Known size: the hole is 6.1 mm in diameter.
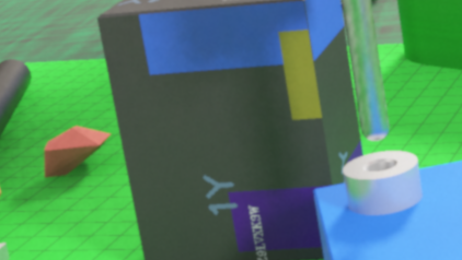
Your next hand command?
It's lined up and straight, so guide it straight in.
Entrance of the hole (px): (380, 164)
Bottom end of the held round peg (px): (376, 139)
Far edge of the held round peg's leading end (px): (376, 137)
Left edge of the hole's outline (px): (365, 167)
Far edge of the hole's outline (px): (379, 159)
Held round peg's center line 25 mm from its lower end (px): (359, 20)
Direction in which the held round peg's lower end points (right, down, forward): [0.11, 0.96, 0.24]
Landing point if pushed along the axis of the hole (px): (380, 164)
